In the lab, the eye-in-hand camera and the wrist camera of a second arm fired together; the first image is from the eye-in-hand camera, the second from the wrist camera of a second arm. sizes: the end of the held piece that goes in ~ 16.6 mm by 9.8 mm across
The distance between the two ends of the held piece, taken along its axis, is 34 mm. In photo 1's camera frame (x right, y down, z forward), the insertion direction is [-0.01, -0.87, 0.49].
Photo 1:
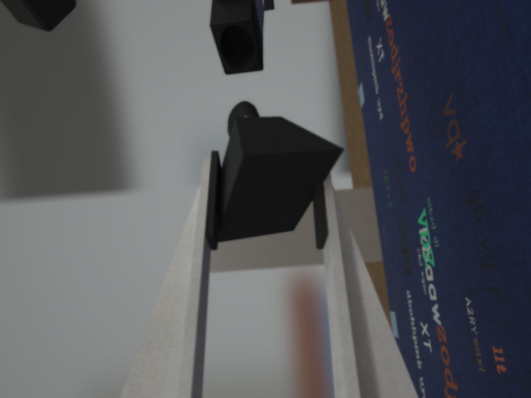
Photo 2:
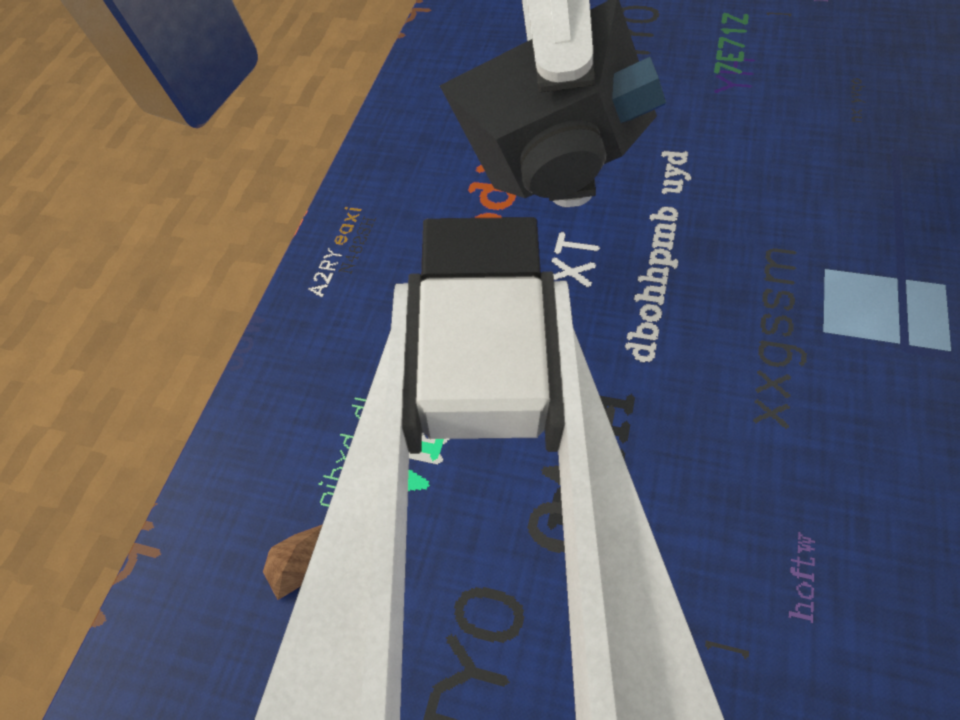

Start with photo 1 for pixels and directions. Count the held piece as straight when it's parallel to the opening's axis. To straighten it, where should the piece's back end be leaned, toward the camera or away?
It should be leaned away from the camera.
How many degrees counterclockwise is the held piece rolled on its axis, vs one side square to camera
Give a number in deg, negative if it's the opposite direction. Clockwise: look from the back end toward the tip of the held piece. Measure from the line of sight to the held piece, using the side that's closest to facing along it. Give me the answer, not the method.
-28.4
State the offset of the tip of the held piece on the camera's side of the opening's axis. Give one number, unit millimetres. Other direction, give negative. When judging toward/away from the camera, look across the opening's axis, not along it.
-16.2
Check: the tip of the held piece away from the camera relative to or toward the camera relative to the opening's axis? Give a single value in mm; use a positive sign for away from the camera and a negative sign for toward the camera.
+16.2
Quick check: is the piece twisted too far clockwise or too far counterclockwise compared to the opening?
clockwise
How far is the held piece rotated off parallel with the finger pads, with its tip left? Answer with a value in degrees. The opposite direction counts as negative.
+17.7
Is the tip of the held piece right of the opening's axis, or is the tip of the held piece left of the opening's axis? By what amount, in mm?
1.4 mm right
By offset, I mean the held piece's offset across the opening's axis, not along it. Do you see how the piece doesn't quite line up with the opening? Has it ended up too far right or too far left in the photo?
It's ended up too far right.
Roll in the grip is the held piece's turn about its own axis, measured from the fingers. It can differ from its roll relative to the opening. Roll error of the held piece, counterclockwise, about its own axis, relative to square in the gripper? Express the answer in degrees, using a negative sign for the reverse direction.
-16.8
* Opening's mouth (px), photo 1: (238, 49)
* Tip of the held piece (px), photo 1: (240, 117)
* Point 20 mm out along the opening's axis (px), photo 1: (236, 97)
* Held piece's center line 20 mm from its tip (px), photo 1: (258, 163)
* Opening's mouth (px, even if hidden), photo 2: (480, 240)
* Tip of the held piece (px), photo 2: (565, 175)
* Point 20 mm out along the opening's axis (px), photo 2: (479, 159)
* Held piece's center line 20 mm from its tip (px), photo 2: (555, 128)
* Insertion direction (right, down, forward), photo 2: [0.01, 0.87, -0.49]
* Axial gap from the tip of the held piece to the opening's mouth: 13.2 mm
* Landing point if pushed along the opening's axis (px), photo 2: (570, 230)
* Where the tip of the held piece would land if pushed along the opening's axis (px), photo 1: (241, 88)
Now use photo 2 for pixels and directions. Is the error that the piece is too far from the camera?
No
